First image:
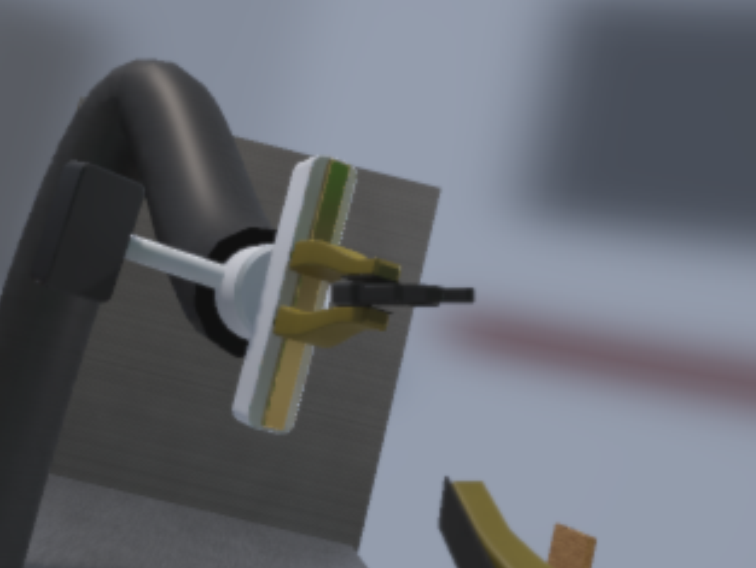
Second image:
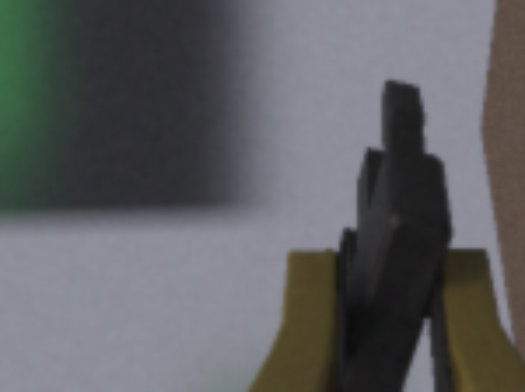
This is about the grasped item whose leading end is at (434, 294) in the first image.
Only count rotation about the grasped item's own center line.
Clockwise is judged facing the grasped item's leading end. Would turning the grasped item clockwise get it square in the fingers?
yes

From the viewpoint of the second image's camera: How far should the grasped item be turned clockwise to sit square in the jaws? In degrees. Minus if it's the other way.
-14

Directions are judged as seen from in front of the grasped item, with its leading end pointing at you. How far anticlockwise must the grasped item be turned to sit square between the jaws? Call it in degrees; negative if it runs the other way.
-14

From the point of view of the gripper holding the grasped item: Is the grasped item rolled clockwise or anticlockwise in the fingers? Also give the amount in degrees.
clockwise, 14 degrees
